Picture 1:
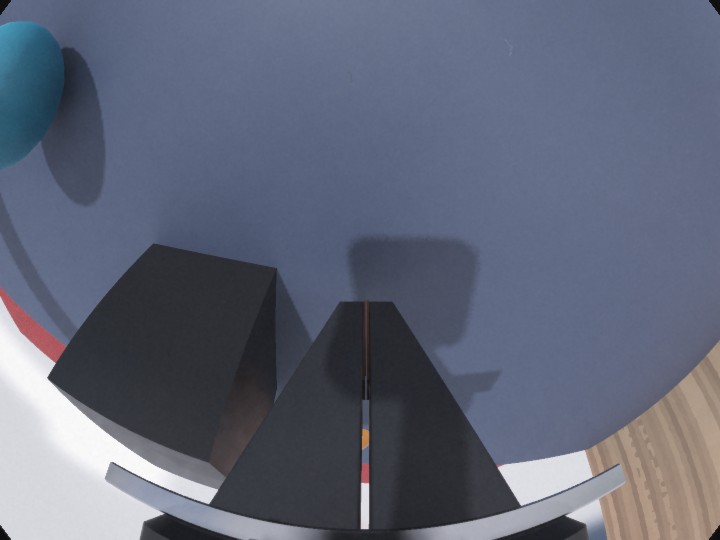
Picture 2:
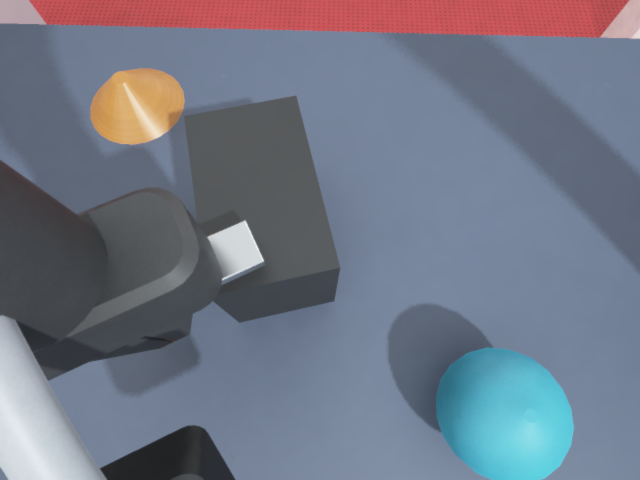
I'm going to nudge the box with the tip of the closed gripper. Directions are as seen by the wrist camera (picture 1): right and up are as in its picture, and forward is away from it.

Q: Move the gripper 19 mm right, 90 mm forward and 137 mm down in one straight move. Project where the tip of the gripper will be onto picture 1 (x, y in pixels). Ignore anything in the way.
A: (386, 459)

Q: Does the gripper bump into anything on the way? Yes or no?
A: No
